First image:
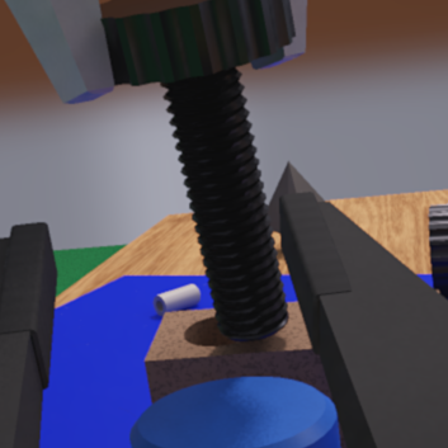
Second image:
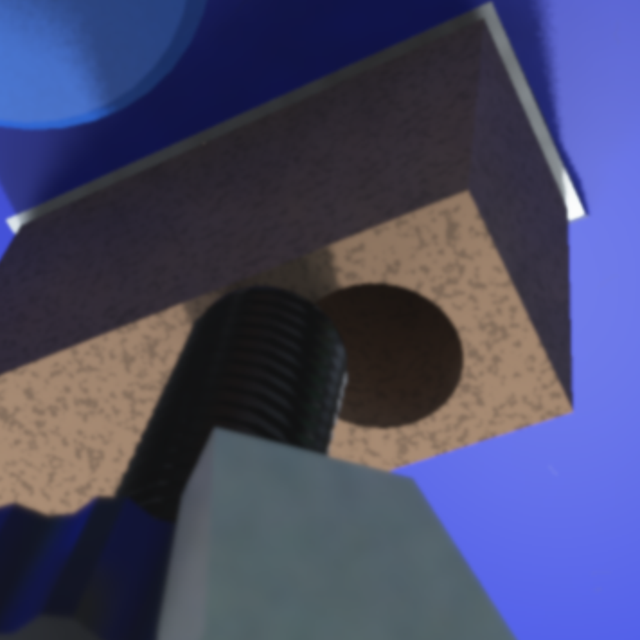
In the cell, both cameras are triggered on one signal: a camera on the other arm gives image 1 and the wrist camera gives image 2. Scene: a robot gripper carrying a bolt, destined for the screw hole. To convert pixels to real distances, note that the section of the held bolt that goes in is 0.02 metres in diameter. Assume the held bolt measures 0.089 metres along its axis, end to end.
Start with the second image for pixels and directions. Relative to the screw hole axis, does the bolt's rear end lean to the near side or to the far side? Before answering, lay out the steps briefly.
Tip at (267, 358)
10 mm back along its center line: (254, 395)
If it were straight, that would be at (254, 404)
The difference has a component of 8.7 px to the near side
At about 7.13 px/mm, that's 8.7 / 7.13 = 1.2 mm
Its rear end leans asin(1.2 / 10) = 7° that way, so its tip points to the far side
So: near side
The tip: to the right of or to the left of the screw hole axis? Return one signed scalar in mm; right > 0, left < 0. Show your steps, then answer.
Tip at (267, 358), screw hole at (376, 358)
Gap along the axis ≈ 4.3 mm
Pushed straight in, it lands at (272, 339)
Its miss has a component of 106.1 px left
Scale that way ≈ 8.18 px/mm
Offset = 106.1 / 8.18 = 13.0 mm
So: -13.0
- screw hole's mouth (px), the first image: (220, 330)
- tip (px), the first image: (254, 323)
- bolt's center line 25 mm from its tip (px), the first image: (236, 240)
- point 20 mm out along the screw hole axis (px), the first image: (210, 263)
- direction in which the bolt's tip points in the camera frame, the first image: [0.20, 0.90, 0.38]
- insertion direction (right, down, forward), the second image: [0.19, -0.58, 0.79]
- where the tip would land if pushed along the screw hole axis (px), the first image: (256, 338)
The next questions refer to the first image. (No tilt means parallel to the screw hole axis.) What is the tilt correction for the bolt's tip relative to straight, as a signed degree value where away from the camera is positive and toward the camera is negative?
-6°
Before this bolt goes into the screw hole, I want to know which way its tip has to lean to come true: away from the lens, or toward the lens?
Toward the lens
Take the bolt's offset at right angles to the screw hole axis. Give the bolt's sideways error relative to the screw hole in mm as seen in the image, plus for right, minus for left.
+9.5 mm
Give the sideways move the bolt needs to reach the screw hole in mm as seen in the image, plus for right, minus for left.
-9.5 mm
